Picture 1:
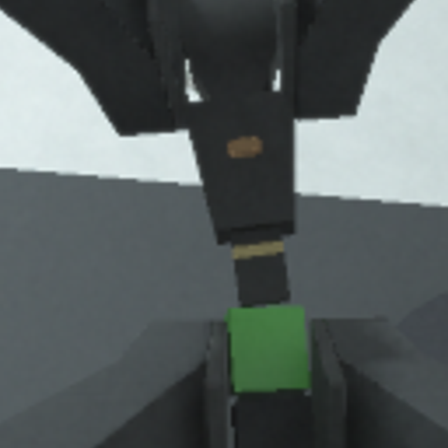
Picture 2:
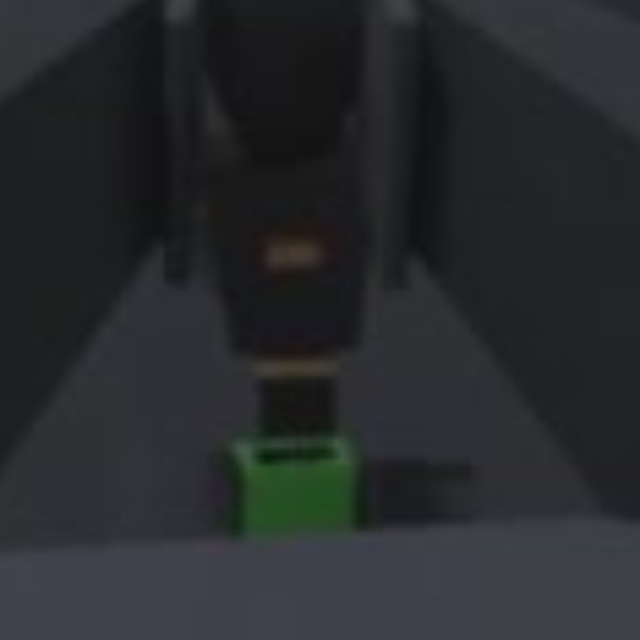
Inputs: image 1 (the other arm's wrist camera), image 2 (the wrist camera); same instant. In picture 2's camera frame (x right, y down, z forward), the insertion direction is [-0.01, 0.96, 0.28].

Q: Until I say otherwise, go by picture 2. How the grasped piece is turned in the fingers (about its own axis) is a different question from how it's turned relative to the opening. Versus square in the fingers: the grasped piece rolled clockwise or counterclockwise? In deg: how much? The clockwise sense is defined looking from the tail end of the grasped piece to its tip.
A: Hard to tell from this view: probably between 27.0° clockwise and 6.0° counterclockwise. A closer look or another angle would help.
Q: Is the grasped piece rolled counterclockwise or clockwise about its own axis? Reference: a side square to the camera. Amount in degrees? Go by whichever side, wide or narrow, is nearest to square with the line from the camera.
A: Unclear from this view: probably between 27.0° clockwise and 6.0° counterclockwise. A closer look or another angle would help.
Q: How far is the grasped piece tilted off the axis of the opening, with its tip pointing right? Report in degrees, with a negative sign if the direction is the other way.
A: +3.1
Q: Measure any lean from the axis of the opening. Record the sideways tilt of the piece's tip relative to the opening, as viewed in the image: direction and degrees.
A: Right, 3.1°
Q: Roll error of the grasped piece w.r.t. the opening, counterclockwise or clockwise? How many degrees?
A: Can't tell exactly from this view: somewhere between 34.0° clockwise and 1.0° clockwise. A closer look or another angle would help.
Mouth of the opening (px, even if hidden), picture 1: (263,311)
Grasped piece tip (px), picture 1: (265,303)
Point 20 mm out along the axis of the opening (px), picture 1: (253,182)
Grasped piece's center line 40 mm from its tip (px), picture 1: (232,54)
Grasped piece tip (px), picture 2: (298,434)
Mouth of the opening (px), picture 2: (294,454)
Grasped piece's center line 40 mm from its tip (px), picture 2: (284,55)
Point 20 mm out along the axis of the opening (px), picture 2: (299,270)
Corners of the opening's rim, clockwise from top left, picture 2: (251,450), (332,444), (338,459), (256,465)
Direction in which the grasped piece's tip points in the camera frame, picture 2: [0.04, 0.96, 0.29]
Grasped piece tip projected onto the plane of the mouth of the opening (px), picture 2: (298,447)
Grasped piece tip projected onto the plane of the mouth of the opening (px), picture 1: (266,313)
